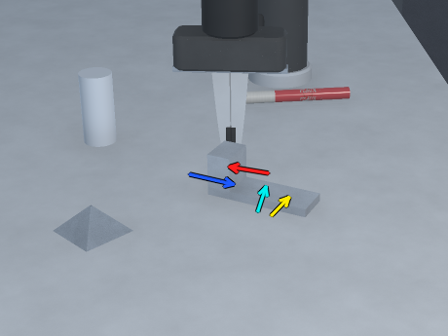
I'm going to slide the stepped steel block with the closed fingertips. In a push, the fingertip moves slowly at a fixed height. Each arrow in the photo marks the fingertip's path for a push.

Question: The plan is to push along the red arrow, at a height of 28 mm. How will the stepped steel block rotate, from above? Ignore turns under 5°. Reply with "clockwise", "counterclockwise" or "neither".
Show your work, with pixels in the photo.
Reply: The push goes from (267, 173) to (229, 166).
In the photo, it goes mostly left.
The center of mass is at (245, 180). Projected to the push's height, it's at (245, 169).
The push's line passes through the center of mass.
Pushing left, through the center of mass, slides it with almost no turn.
Answer: neither
